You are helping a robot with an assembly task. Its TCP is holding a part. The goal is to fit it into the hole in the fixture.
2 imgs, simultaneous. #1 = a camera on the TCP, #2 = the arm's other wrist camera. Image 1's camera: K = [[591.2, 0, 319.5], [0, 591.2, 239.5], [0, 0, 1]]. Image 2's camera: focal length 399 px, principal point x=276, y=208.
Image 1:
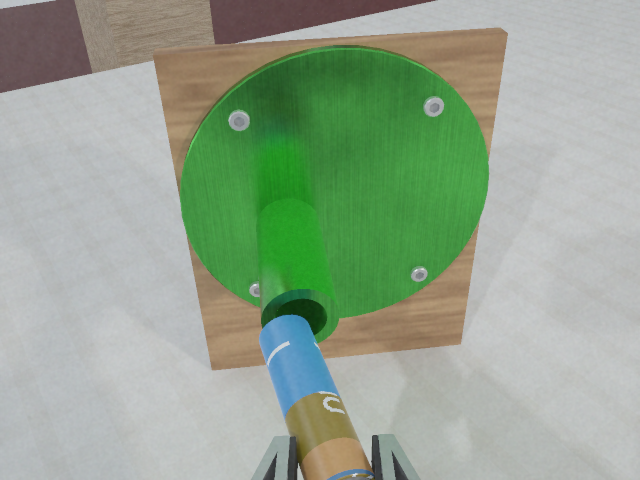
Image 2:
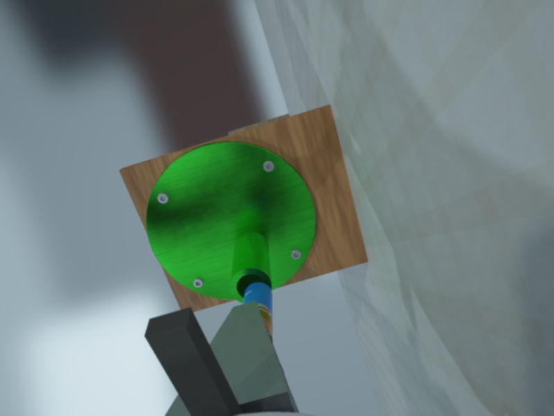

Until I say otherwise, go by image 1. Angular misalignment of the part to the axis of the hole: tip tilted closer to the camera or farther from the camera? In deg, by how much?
1° closer

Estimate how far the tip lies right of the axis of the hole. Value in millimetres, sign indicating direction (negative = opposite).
-4.8

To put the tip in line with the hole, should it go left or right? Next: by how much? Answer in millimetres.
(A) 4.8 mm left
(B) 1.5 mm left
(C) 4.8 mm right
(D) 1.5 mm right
C

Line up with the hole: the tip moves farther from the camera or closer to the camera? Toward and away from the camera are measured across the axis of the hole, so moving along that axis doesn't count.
closer

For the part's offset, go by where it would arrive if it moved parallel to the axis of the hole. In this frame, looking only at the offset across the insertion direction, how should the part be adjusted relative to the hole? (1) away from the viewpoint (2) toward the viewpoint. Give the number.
2
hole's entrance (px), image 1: x=300, y=319
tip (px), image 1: x=284, y=334
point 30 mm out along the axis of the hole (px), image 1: x=312, y=406
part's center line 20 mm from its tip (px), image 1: x=305, y=388
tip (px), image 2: x=258, y=295
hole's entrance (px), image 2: x=250, y=286
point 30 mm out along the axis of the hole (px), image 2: x=250, y=321
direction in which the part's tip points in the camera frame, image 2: [-0.01, -0.15, 0.99]
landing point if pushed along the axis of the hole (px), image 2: x=258, y=293
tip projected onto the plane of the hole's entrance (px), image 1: x=283, y=328
